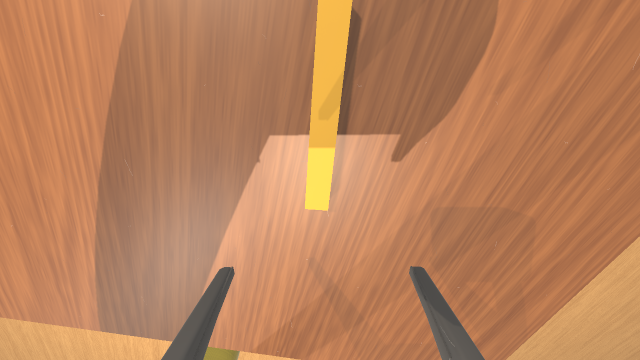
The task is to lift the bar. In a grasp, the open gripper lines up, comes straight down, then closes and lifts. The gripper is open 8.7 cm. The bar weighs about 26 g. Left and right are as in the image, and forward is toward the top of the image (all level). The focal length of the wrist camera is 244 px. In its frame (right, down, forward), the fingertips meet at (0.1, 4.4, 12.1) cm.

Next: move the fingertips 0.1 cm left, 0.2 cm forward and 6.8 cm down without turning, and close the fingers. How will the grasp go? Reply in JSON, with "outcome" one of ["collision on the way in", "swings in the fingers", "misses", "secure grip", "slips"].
{"outcome": "secure grip"}
